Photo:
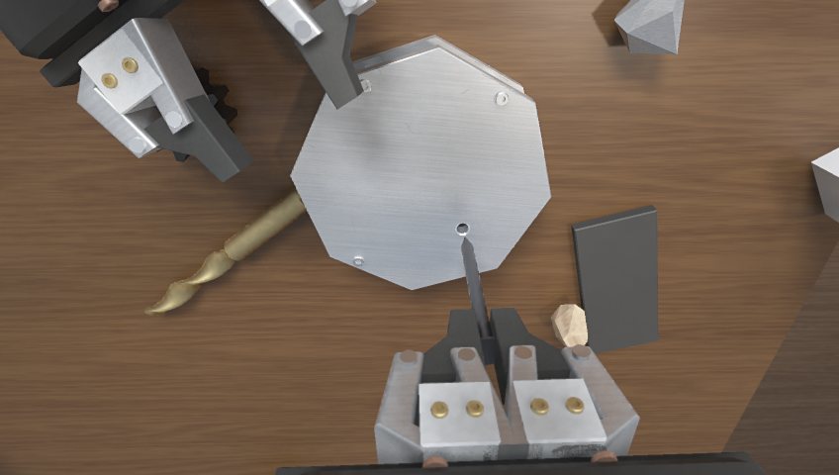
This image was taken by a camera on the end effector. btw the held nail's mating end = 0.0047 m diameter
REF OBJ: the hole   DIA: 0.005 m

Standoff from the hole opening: 10.6 mm
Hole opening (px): (462, 229)

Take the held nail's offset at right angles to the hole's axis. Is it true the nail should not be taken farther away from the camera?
No

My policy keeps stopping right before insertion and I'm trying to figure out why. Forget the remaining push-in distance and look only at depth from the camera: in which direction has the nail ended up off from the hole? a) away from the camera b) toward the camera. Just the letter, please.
b
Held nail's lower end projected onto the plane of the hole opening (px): (462, 224)
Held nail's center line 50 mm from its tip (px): (482, 323)
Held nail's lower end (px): (465, 237)
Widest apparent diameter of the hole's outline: 12 px
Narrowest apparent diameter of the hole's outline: 10 px
